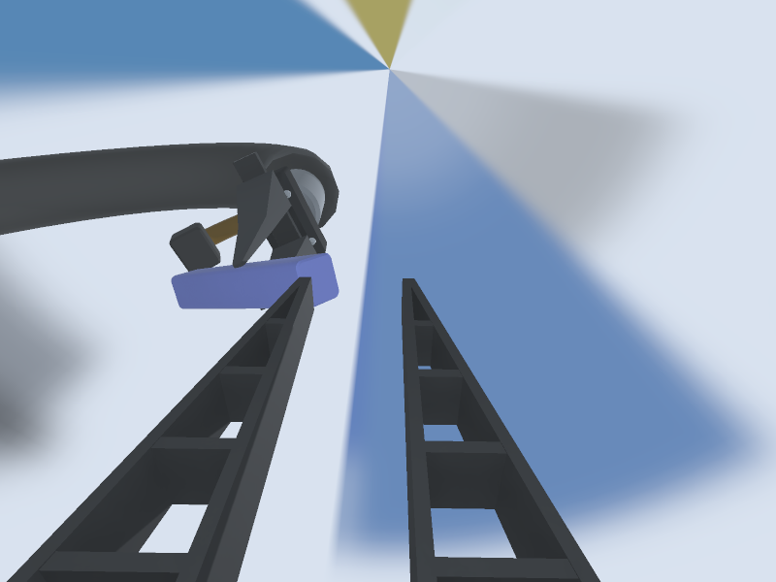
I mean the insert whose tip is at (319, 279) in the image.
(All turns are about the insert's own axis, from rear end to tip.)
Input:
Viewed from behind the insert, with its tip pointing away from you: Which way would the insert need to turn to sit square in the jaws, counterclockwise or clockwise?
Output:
clockwise

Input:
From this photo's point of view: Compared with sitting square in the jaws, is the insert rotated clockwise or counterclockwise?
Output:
clockwise
